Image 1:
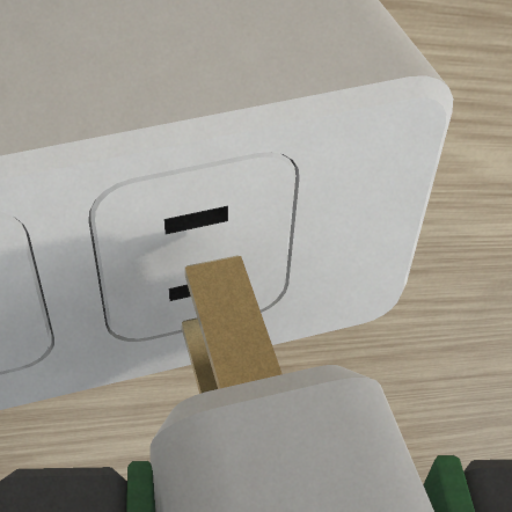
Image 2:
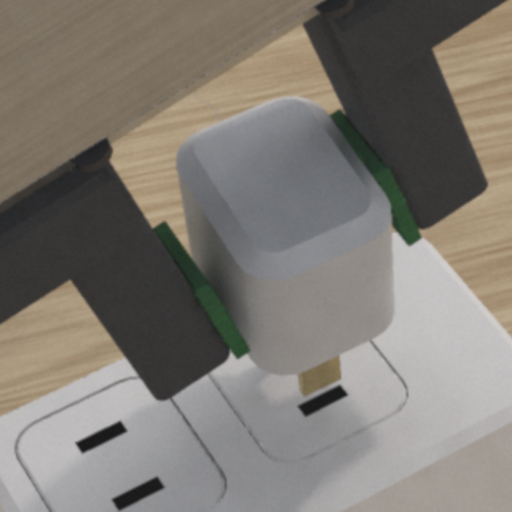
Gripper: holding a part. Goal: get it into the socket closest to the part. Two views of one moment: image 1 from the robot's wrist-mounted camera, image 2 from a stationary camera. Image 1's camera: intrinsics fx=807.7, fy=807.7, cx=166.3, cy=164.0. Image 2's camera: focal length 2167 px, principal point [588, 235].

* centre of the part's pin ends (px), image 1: [208, 291]
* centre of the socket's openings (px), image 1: [197, 255]
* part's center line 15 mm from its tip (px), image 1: [247, 415]
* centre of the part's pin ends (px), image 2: [300, 355]
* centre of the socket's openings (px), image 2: [302, 374]
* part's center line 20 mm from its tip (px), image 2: [292, 277]
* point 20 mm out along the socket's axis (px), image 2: [286, 285]
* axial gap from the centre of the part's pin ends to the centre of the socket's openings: 5 mm
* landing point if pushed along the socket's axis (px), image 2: [304, 376]
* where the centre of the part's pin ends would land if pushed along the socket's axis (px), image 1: [197, 258]
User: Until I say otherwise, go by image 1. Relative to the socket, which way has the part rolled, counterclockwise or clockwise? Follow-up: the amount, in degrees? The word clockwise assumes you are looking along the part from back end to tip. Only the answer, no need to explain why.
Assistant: 1° clockwise
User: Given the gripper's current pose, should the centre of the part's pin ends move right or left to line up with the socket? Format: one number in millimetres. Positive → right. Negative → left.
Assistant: 0
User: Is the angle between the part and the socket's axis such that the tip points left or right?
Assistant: right
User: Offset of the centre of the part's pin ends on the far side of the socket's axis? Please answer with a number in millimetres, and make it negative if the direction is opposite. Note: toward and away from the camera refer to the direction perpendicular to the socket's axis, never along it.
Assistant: 1
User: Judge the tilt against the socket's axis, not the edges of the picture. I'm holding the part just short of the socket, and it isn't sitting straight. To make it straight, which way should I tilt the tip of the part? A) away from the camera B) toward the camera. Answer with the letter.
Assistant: A
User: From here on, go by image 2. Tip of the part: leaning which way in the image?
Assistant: Left
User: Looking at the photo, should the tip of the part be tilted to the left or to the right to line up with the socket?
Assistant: To the right.
